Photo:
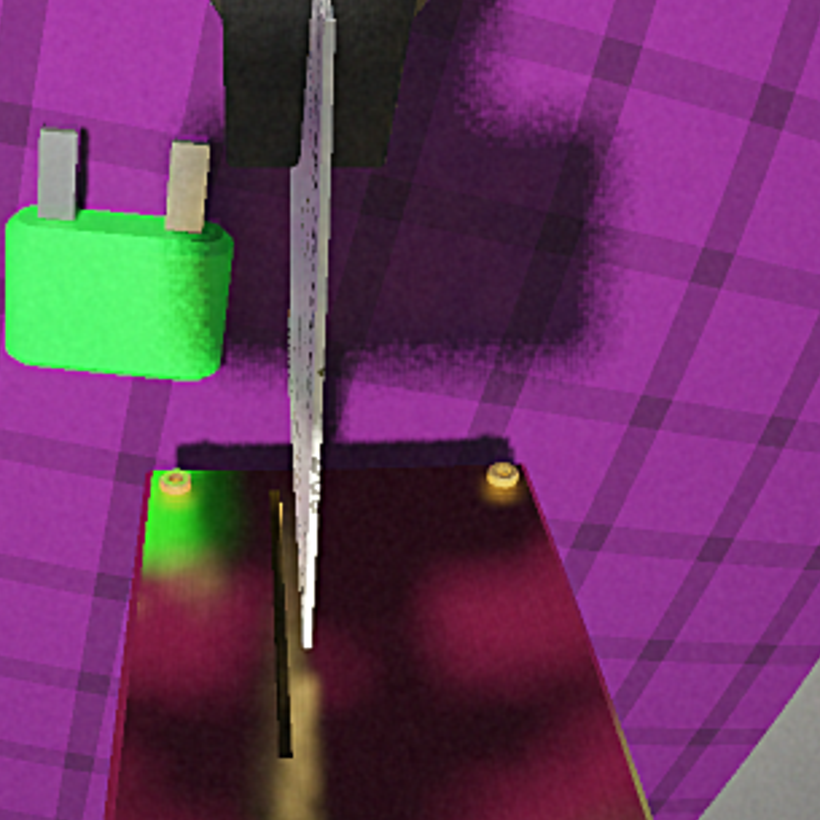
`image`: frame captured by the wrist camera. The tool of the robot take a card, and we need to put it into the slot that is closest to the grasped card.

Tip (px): (298, 499)
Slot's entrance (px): (279, 607)
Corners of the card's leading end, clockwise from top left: (289, 386), (294, 386), (309, 640), (302, 640)
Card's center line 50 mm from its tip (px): (304, 217)
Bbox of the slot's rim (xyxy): [269, 493, 292, 754]
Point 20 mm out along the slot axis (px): (281, 499)
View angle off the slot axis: 46°
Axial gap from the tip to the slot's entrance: 7.6 mm
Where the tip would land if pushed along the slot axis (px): (297, 538)
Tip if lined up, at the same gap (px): (280, 568)
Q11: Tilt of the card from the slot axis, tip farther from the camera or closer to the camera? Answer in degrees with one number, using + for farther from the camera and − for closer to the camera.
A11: 10
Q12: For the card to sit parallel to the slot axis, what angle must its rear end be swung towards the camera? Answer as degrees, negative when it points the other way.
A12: -10
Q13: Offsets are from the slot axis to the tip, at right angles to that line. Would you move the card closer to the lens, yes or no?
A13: Yes
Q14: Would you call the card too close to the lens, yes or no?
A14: No
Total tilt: 10°
